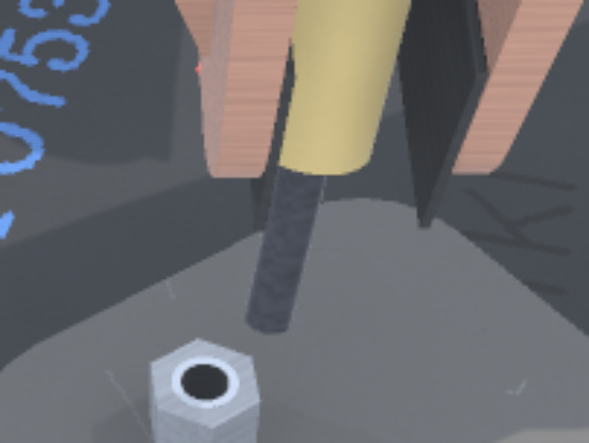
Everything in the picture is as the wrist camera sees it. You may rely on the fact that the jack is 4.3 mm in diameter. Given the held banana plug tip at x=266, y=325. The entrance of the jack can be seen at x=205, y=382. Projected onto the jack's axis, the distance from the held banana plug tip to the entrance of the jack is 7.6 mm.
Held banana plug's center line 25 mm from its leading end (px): x=327, y=59
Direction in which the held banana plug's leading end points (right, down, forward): [-0.13, 0.78, 0.62]
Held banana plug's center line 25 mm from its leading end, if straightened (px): x=292, y=88
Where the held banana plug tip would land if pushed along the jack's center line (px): x=259, y=383

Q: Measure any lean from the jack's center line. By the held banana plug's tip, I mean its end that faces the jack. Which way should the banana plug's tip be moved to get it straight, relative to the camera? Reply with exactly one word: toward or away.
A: away

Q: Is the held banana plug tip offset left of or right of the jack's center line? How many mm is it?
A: Right, 4.8 mm

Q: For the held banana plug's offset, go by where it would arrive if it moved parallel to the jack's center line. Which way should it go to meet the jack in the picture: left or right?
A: Left

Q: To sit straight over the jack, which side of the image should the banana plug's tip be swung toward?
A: Right

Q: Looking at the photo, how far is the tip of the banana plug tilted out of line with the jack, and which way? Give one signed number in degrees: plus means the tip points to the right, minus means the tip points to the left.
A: -6°
